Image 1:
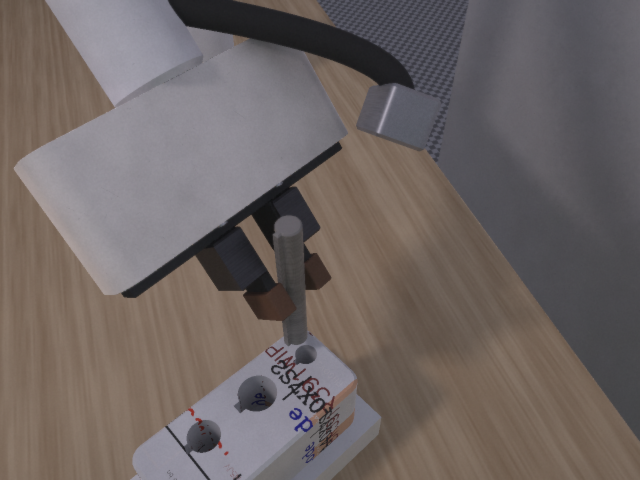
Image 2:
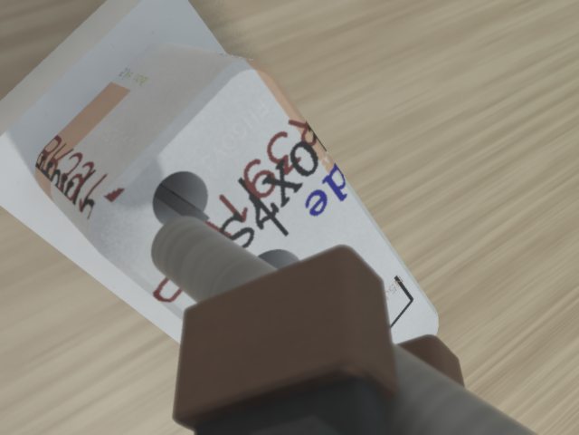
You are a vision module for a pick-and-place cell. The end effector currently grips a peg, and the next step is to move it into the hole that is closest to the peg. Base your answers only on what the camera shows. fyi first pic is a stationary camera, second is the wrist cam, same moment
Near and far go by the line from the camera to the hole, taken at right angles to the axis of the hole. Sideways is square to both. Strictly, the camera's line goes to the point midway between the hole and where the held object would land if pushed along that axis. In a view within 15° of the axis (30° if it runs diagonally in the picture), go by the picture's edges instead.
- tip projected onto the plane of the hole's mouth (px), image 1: [297, 346]
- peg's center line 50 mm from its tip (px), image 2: [370, 385]
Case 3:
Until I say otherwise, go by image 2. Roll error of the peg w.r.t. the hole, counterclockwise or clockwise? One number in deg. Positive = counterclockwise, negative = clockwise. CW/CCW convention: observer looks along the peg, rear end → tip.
5
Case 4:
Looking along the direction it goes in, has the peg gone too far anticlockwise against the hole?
Yes
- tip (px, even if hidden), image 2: [178, 244]
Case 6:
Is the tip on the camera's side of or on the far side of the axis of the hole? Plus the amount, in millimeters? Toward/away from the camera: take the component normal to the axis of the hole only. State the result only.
camera's side, 1 mm
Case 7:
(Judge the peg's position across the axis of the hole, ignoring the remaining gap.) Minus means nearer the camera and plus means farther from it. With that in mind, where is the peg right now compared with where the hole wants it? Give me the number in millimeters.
-1 mm
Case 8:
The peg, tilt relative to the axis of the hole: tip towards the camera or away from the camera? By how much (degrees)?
towards, 3°
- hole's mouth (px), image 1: [305, 354]
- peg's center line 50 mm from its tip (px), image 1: [292, 282]
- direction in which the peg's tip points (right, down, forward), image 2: [-0.60, -0.31, 0.73]
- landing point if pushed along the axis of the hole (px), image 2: [156, 226]
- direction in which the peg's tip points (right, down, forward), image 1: [0.01, 0.63, 0.77]
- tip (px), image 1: [296, 335]
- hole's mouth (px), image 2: [181, 200]
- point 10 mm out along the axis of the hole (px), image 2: [203, 215]
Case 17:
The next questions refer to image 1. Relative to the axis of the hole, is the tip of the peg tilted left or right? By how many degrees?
right, 1°
